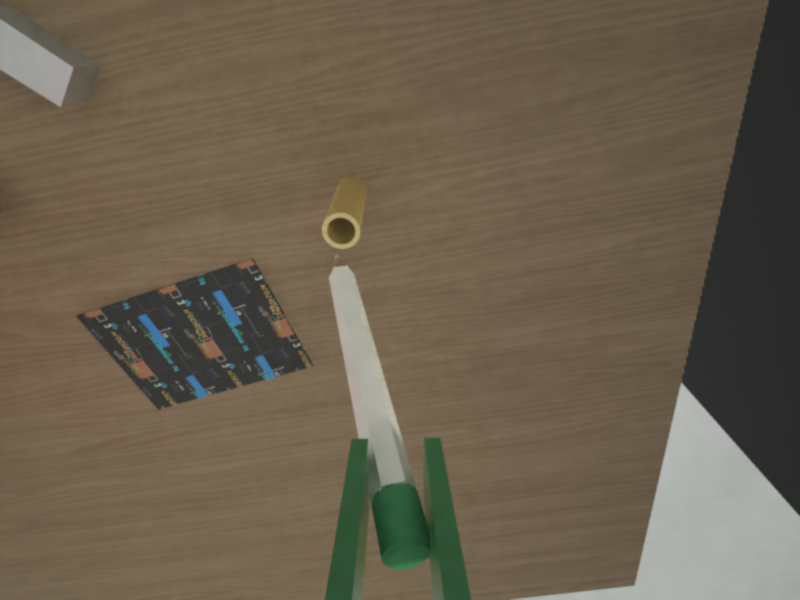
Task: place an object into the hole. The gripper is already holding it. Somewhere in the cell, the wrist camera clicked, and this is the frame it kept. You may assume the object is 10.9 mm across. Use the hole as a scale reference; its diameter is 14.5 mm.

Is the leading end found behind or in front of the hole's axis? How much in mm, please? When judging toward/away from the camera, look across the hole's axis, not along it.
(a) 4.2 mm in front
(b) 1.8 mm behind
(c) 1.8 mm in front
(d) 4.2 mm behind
d

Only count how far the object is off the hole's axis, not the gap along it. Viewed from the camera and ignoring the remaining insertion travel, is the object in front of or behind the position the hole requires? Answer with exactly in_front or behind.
behind

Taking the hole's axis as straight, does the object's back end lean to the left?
no

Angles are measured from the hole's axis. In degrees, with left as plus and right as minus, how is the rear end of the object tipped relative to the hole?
-12°

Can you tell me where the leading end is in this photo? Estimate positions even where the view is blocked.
(336, 255)

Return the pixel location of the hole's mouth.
(341, 231)

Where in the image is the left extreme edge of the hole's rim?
(327, 227)

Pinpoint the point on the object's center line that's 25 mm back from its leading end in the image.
(343, 281)

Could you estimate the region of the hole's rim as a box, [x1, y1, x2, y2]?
[326, 217, 355, 244]

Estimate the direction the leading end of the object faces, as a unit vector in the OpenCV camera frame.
[-0.23, -0.53, 0.82]

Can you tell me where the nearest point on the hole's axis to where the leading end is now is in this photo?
(336, 247)

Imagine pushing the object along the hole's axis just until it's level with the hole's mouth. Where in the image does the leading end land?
(340, 239)
